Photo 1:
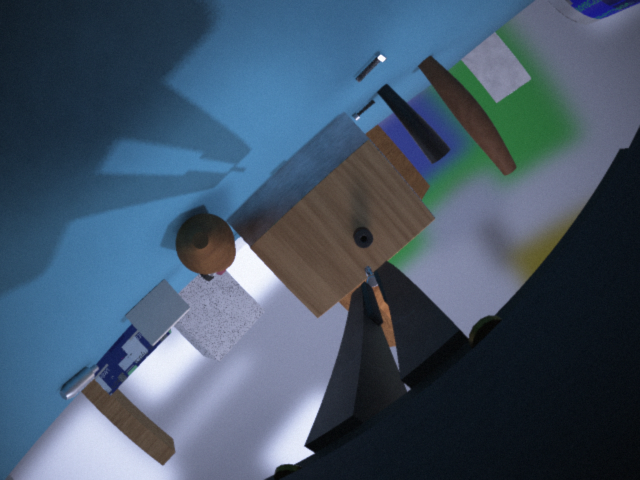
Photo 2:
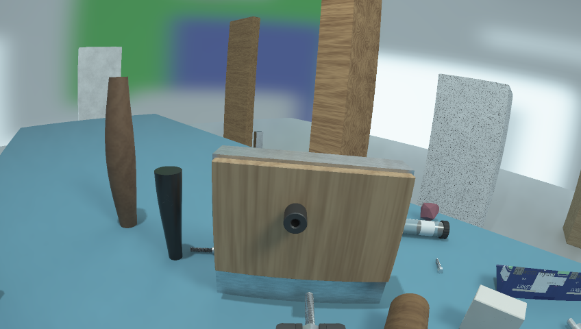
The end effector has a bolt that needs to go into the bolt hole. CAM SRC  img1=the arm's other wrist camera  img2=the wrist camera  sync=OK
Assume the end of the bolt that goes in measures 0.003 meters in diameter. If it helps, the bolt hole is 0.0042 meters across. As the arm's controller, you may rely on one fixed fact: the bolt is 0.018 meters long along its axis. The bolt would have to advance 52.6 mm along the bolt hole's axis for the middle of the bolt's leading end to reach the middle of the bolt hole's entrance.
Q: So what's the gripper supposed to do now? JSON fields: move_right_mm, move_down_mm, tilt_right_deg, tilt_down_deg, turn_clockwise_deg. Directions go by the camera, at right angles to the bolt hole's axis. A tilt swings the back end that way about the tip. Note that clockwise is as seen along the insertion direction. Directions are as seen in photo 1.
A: {"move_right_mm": 3.8, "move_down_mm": -3.8, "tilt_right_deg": 0, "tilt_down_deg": 0, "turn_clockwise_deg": 0}
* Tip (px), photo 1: (367, 269)
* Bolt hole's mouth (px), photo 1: (363, 239)
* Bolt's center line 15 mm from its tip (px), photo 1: (371, 279)
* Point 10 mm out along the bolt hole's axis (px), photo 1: (365, 242)
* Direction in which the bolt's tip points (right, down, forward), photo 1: [0.04, -0.19, 0.98]
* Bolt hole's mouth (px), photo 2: (295, 223)
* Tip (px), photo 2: (309, 295)
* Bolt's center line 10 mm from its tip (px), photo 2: (309, 315)
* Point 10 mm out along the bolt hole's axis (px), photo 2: (295, 233)
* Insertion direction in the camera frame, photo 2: [0.03, -0.27, 0.96]
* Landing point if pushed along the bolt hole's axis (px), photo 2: (306, 224)
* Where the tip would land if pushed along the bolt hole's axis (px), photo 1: (357, 245)
